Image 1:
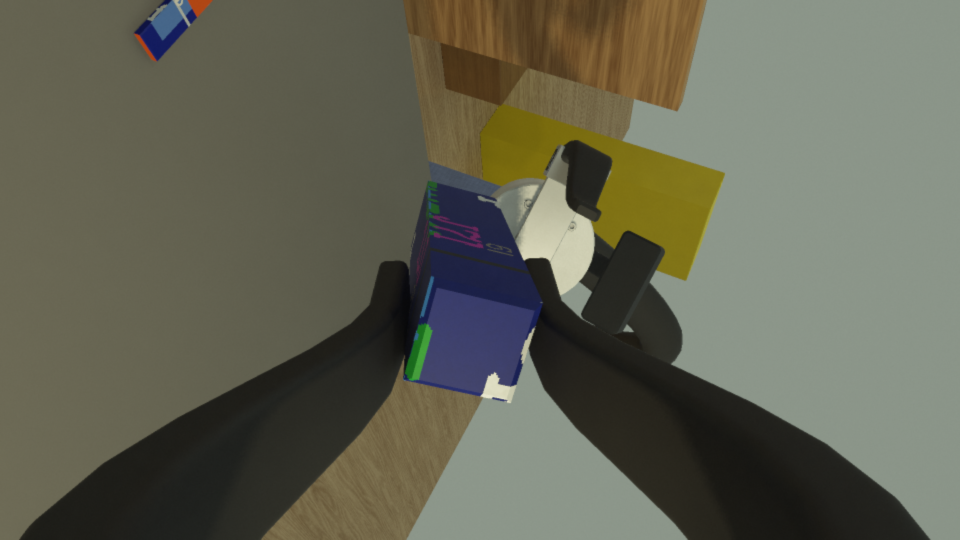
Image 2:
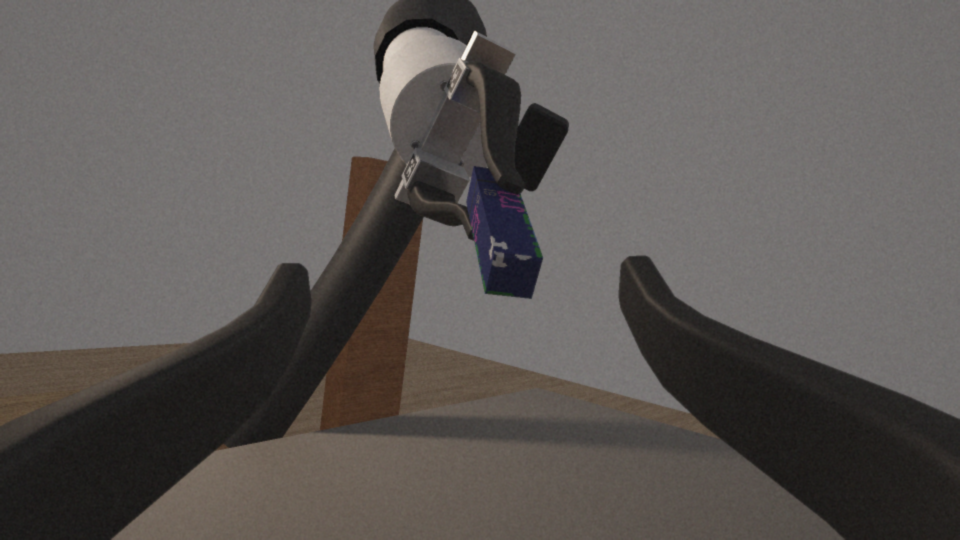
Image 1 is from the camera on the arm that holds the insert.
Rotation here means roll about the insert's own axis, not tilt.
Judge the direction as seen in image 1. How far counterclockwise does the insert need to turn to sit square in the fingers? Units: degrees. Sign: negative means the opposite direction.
+16
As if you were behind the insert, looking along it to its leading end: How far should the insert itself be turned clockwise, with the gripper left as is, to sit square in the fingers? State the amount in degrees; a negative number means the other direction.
-16
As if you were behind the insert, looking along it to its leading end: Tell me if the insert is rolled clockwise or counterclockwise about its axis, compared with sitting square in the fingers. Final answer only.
Clockwise
